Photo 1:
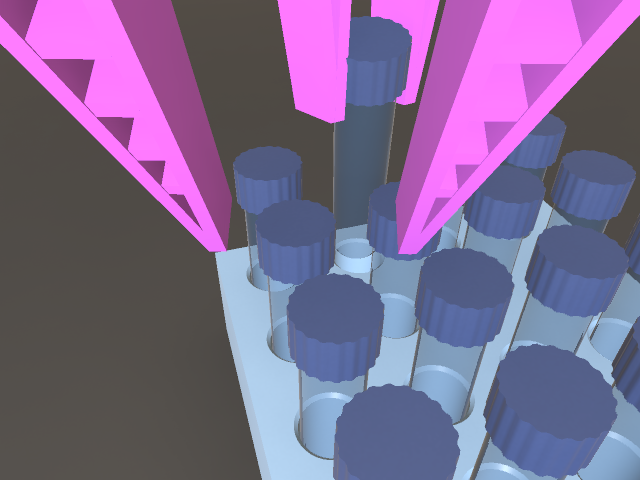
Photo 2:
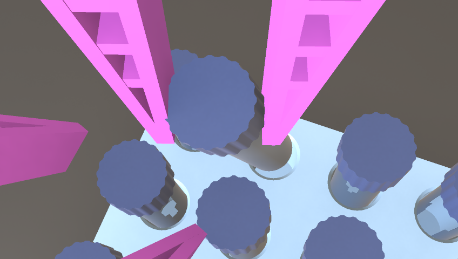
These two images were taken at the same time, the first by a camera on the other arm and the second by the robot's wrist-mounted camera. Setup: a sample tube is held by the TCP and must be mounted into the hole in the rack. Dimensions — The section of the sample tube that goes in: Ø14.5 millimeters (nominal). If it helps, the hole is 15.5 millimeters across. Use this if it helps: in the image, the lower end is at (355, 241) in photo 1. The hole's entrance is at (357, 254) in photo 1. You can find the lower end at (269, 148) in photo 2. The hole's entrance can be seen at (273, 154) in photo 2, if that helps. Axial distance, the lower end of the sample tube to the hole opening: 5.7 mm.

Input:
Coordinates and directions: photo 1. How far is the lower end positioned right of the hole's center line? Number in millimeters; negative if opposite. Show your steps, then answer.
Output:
Lower end at (355, 241), hole at (357, 254)
Gap along the axis ≈ 5.7 mm
Pushed straight in, it lands at (354, 255)
Its miss has a component of 2.9 px left
Scale that way ≈ 3.13 px/mm
Offset = 2.9 / 3.13 = 0.9 mm
Final answer: -0.9
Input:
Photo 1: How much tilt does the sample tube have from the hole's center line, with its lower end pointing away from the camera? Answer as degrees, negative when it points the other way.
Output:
13
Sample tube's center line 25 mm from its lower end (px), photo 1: (359, 185)
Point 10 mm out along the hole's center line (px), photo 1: (359, 230)
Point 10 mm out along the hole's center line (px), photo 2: (273, 145)
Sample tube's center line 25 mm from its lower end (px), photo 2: (254, 136)
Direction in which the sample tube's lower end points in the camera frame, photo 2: [0.24, 0.16, 0.96]
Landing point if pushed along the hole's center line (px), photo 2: (269, 153)
